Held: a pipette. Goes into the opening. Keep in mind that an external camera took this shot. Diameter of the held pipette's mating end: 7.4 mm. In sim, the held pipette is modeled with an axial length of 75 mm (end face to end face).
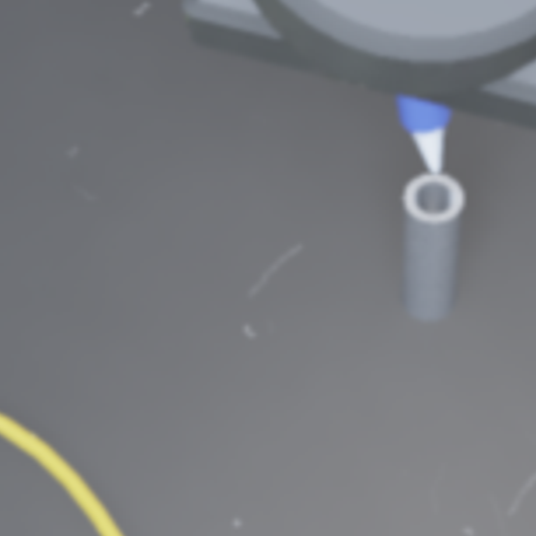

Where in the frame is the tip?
(435, 169)
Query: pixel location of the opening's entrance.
(433, 198)
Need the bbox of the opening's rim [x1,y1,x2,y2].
[413, 181, 454, 215]
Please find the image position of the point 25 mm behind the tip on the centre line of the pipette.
(423, 107)
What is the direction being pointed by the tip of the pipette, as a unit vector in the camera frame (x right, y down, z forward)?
[0.04, 0.56, 0.82]
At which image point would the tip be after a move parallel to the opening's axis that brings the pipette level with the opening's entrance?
(434, 196)
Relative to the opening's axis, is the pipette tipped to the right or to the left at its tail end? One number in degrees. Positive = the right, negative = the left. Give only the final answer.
-7
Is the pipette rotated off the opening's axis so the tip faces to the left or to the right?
right
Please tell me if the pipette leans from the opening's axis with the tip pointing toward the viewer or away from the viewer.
away
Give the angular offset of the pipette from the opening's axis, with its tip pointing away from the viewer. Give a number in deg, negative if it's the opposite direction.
7
